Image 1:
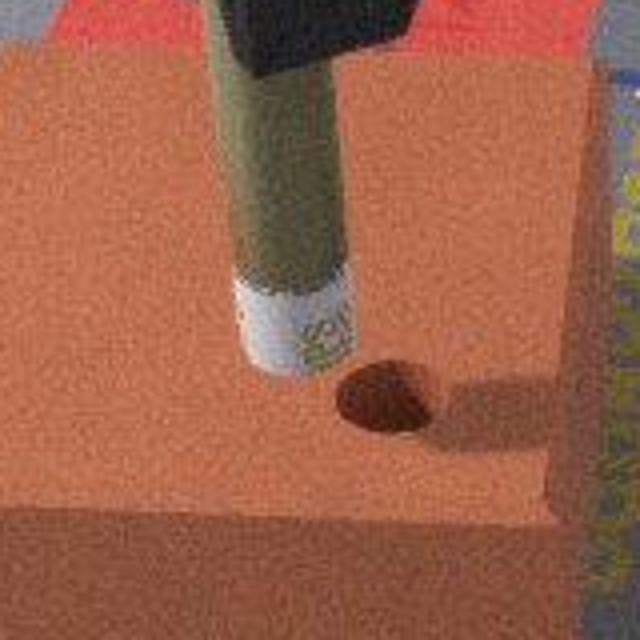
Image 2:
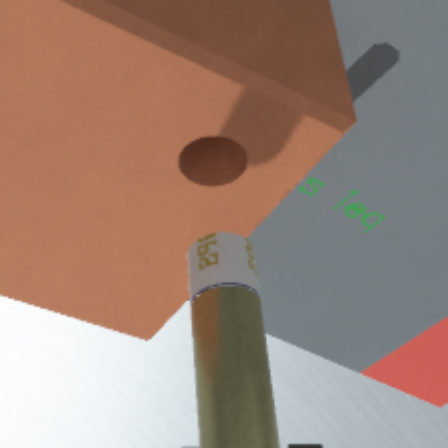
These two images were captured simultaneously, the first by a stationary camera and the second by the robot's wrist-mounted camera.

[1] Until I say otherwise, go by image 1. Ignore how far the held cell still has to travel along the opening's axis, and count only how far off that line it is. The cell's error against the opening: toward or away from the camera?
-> Toward

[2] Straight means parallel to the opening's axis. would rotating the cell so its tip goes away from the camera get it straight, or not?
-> no

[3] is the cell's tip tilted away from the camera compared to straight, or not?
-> yes

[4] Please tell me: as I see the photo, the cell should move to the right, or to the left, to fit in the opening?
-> To the right

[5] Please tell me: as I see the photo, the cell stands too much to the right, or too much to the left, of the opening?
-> Too much to the left
